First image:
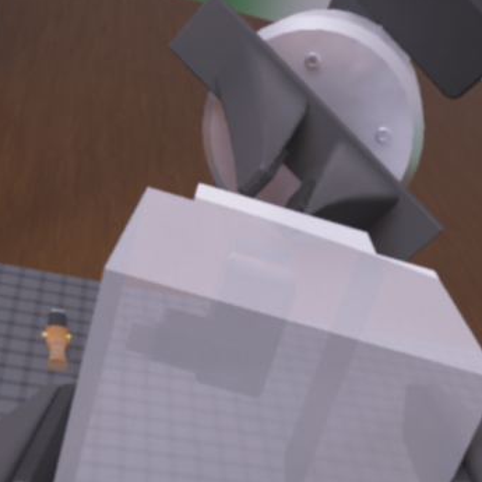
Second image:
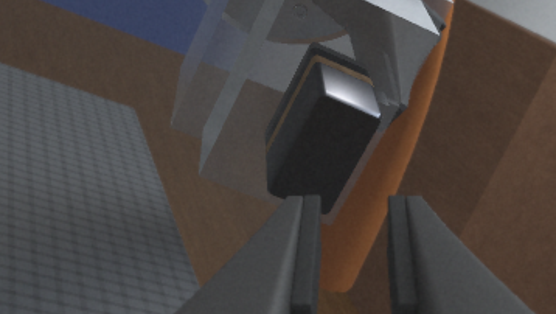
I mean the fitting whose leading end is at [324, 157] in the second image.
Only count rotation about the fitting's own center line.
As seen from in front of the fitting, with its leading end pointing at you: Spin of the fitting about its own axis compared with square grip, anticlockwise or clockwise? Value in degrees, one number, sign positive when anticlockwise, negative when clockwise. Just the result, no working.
16.4
